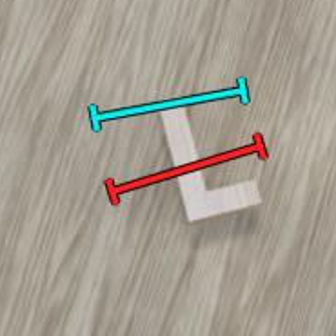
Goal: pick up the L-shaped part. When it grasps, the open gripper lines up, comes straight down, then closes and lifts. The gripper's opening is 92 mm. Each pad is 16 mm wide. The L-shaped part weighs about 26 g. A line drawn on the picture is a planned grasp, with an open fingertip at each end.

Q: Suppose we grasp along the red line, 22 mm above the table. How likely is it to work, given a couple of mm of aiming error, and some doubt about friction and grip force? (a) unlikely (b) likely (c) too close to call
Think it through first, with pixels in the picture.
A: Open fingertips: [112, 191] and [260, 146]
Way in: clear.
The fingers overlap it by 7 mm from their tips.
Width at the pads: 14 mm
Once gripped, the pads press on it head-on.
Weight: about 26 g
Center of mass: [198, 172], 7 mm horizontally from the middle of where it's gripped
The pads can hold that.
Answer: b
